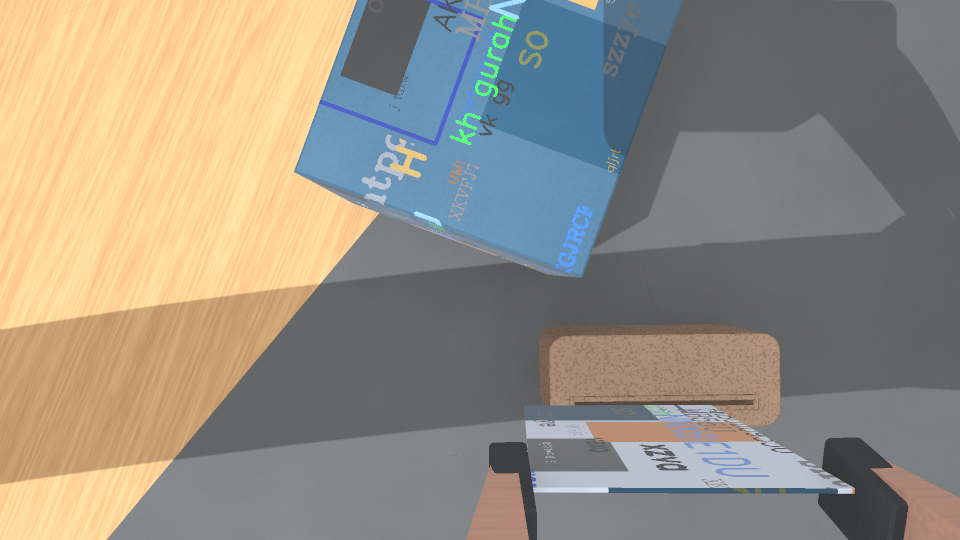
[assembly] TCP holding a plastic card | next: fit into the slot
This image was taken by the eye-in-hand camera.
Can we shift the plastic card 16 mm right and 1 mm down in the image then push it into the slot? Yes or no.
No. Tilt the plastic card's back end 3 degrees right, pivoting on its tip. Then make that move, and guide it straight in.
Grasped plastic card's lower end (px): [616, 406]
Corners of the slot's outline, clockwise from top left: [577, 402], [751, 400], [751, 405], [577, 407]
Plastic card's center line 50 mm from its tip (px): [649, 444]
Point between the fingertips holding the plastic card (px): [673, 473]
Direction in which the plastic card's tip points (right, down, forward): [0.05, 0.03, 1.00]
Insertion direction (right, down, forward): [0.00, 0.00, 1.00]
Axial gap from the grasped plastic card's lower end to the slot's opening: 8 mm
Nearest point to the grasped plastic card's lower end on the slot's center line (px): [672, 409]
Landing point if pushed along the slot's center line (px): [611, 401]
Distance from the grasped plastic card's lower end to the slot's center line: 16 mm
